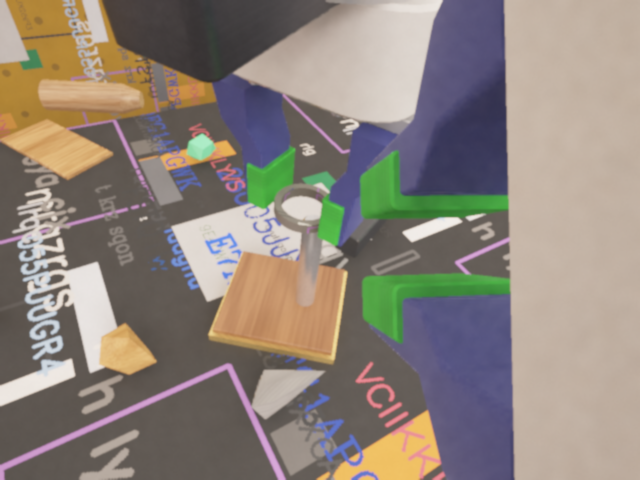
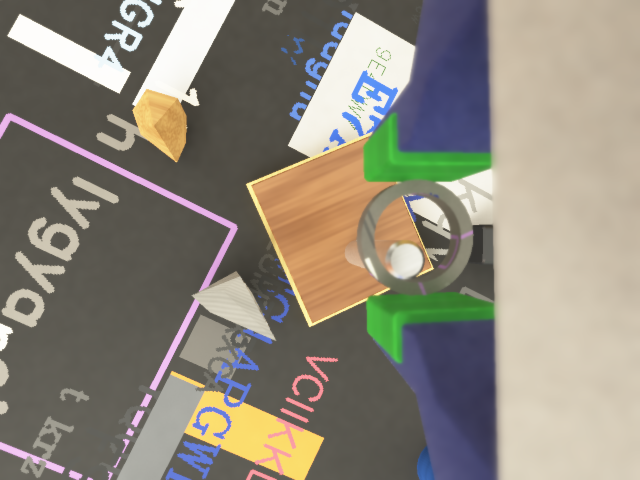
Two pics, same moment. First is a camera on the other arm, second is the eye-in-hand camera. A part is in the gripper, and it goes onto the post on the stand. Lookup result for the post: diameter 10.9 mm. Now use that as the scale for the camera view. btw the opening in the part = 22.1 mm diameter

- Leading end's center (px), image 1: (303, 212)
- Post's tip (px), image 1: (314, 220)
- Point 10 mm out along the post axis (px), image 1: (316, 204)
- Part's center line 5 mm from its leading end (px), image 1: (305, 204)
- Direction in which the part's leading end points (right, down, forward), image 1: [-0.12, 0.66, 0.74]
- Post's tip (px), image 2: (406, 260)
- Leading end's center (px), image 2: (410, 237)
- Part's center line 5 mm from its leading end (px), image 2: (417, 238)
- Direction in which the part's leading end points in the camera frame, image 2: [-0.12, -0.05, 0.99]
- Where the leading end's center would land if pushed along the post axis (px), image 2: (407, 237)
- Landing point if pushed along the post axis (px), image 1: (303, 215)
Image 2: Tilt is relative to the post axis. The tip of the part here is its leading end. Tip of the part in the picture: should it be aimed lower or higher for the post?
lower
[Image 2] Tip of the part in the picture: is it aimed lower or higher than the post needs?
higher
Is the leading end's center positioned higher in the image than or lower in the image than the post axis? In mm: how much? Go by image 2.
Higher, 6 mm
